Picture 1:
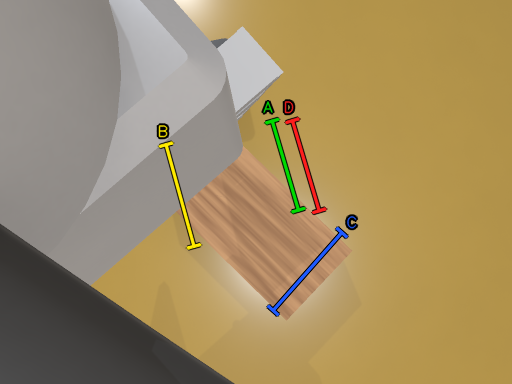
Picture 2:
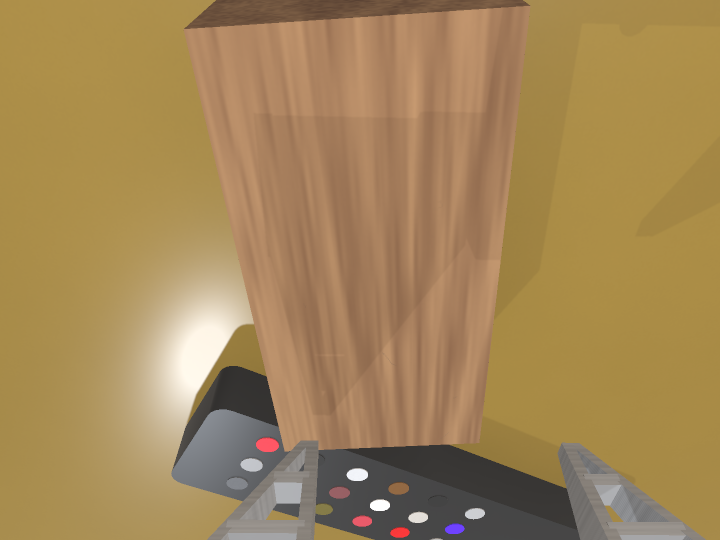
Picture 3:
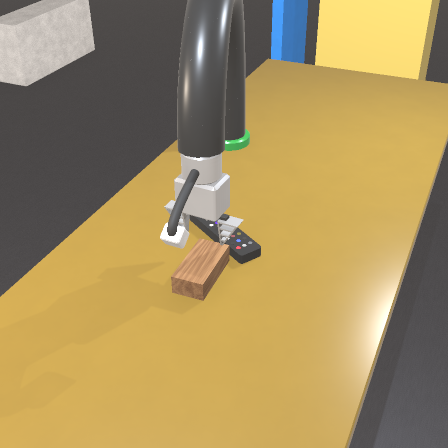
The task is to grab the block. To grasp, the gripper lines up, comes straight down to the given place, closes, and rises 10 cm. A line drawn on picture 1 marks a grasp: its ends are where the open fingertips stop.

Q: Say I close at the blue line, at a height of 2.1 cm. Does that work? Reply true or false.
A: true
